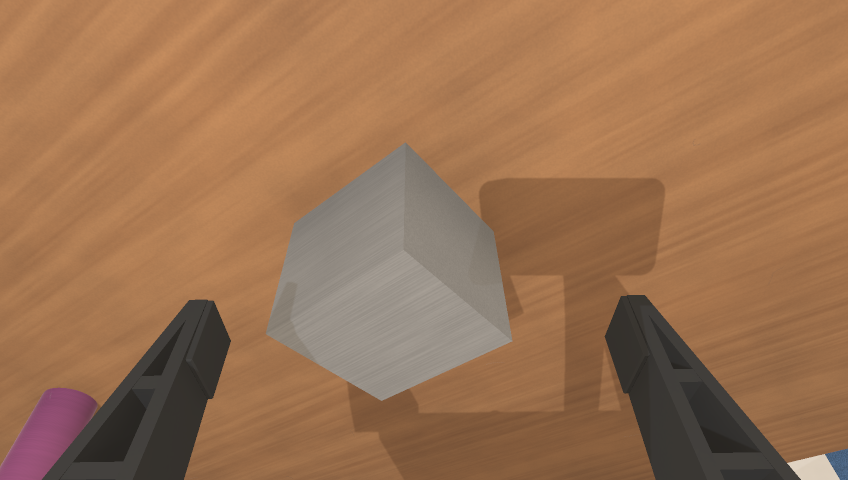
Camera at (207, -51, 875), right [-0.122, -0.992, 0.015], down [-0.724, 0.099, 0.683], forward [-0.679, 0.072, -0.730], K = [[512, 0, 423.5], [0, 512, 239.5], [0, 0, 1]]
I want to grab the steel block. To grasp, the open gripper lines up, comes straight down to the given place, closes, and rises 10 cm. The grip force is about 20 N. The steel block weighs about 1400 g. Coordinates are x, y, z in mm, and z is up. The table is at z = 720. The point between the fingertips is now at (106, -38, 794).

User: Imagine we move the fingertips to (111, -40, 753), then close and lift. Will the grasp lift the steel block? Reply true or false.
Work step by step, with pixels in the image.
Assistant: Open fingertips: (259, 200) and (581, 197)
Their height above the table: 33 mm
Way in: clear.
The fingers overlap it by 21 mm from their tips.
They meet a corner or a slope.
That's too steep for friction to hold.
Answer: false

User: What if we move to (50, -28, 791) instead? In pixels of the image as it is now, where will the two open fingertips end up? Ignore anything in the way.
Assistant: (260, 418) and (556, 414)

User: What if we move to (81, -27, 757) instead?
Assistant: (251, 280) and (539, 277)

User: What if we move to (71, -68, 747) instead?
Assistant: (377, 267) and (648, 264)

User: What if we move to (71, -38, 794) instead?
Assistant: (268, 392) and (597, 388)

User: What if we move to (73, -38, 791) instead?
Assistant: (268, 380) and (595, 376)

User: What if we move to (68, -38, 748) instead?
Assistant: (297, 284) and (563, 281)
